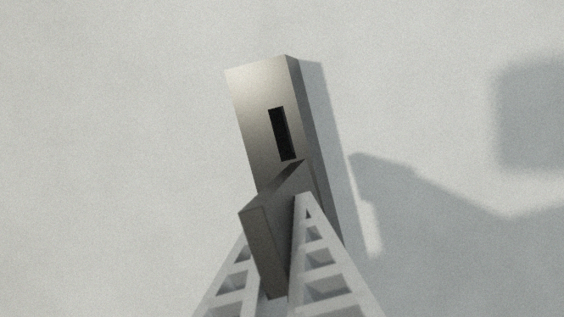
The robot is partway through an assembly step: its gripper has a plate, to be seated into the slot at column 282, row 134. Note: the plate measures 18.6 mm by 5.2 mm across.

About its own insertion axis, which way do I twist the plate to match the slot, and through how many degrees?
Clockwise, through 4 degrees.

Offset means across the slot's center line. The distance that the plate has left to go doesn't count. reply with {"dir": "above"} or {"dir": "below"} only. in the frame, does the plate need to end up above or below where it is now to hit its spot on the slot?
{"dir": "above"}

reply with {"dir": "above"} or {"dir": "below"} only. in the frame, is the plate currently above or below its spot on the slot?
{"dir": "below"}

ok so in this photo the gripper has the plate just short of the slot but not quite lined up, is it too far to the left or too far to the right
too far to the right
